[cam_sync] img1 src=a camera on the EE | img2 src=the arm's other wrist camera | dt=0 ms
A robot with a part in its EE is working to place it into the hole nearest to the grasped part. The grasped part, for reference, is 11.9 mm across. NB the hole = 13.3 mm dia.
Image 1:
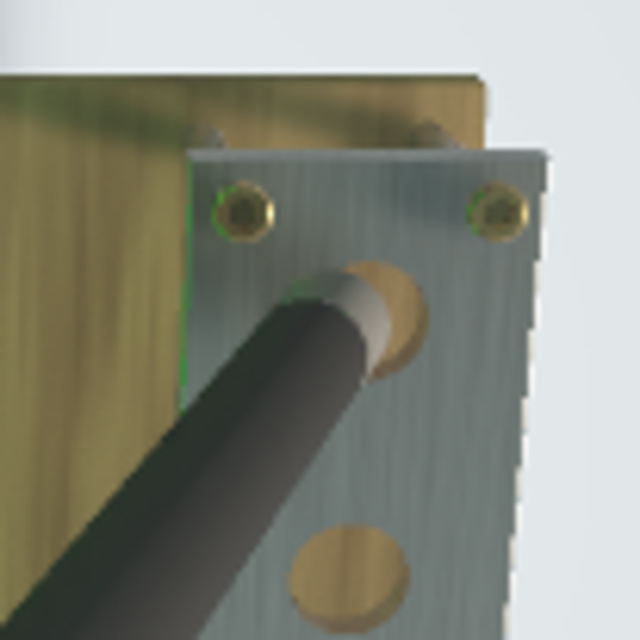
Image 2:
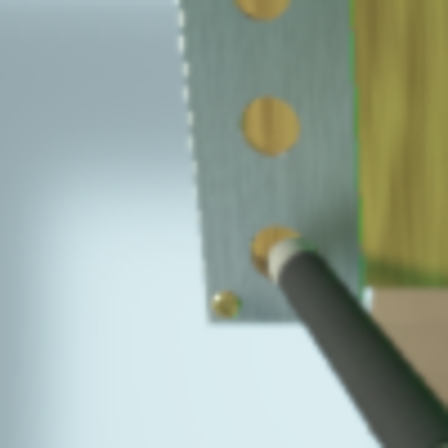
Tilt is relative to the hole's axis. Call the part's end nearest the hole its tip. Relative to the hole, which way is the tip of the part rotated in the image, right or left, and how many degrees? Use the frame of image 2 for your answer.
Left, 20.8 degrees
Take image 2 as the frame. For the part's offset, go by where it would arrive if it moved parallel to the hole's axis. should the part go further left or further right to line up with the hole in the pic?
further left
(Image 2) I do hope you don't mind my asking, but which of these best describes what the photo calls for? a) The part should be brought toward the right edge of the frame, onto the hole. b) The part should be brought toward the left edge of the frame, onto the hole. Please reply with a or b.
b
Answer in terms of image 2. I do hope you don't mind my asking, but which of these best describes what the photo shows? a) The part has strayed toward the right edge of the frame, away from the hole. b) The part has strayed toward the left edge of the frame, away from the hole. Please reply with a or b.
a
